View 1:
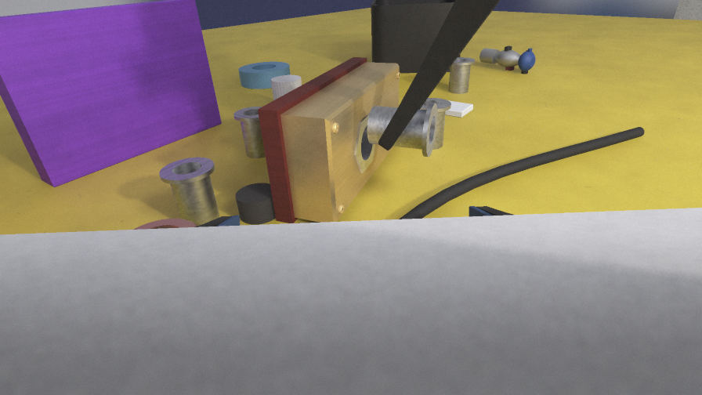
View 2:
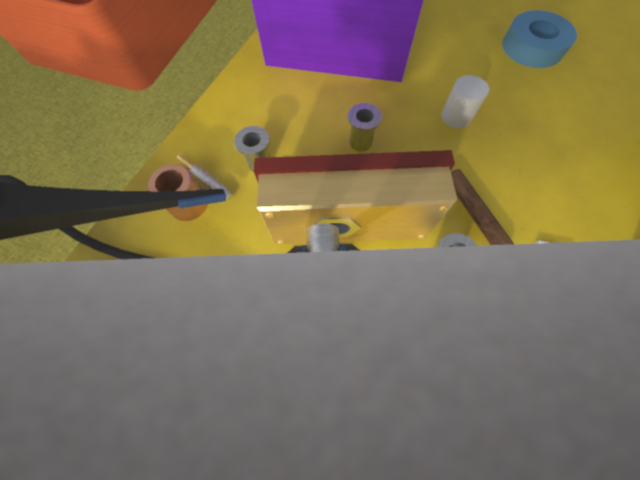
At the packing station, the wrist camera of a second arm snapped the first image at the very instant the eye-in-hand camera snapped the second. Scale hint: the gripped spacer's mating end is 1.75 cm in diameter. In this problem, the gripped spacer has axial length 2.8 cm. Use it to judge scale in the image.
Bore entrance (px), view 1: (367, 142)
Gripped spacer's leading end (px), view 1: (373, 124)
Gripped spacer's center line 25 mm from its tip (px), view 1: (426, 129)
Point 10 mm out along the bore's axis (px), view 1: (386, 144)
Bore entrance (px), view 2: (335, 229)
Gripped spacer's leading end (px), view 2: (322, 230)
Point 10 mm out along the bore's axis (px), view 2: (336, 245)
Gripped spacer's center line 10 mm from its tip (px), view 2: (323, 247)
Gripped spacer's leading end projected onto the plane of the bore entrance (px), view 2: (321, 220)
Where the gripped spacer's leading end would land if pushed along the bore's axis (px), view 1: (361, 123)
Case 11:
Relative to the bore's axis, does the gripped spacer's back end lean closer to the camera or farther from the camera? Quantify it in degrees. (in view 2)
0°
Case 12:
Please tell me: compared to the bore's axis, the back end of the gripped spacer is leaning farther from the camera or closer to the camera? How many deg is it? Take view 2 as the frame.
0°
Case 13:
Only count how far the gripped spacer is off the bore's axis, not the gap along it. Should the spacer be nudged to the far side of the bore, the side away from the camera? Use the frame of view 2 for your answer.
Yes
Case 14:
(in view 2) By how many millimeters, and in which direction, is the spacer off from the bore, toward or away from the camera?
12.7 mm toward the camera
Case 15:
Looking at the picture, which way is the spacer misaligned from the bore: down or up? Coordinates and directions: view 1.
Up
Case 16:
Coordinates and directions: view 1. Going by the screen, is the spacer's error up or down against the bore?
The error is up on the screen.
